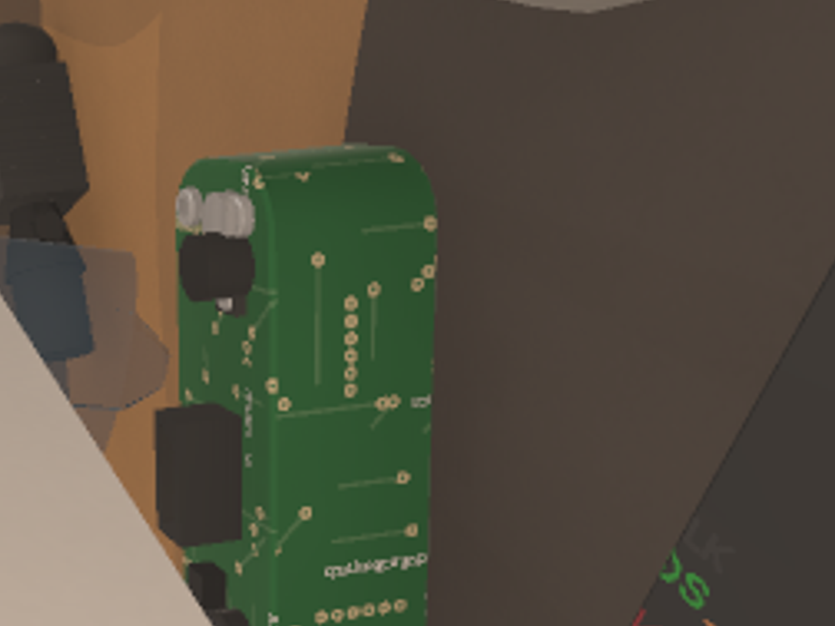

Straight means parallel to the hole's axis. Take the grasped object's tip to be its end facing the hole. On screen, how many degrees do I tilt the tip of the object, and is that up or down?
12°, up
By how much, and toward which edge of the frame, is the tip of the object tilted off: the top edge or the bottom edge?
12° toward the bottom edge
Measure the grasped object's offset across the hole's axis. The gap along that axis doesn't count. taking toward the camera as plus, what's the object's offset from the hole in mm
+6 mm
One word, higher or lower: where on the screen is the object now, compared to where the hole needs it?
higher
